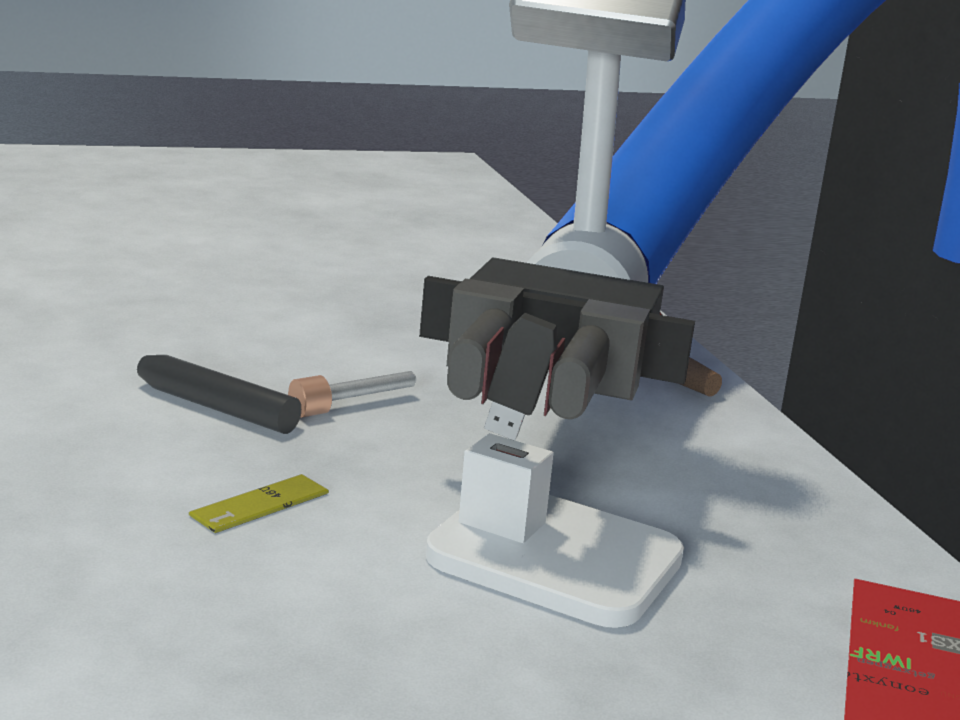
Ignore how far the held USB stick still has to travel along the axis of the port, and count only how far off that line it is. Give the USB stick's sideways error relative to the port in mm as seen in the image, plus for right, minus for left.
-3.8 mm

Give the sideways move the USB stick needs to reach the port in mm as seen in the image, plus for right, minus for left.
+3.8 mm

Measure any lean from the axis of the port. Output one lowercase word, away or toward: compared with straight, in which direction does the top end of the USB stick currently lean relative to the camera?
toward

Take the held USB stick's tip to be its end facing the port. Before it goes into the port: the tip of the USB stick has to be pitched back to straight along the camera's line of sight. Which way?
Toward the lens

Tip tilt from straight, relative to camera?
5° away from the camera.

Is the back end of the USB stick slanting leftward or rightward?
It slants rightward.

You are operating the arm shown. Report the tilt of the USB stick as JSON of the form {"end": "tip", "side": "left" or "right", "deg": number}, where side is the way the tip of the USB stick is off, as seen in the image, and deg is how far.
{"end": "tip", "side": "left", "deg": 12}

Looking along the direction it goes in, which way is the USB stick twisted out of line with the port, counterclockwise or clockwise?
It's twisted 13° counterclockwise out of line.

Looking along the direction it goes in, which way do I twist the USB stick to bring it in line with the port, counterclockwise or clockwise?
Twist it 13° clockwise.

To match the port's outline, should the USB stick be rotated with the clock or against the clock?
with

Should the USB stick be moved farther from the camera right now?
Yes
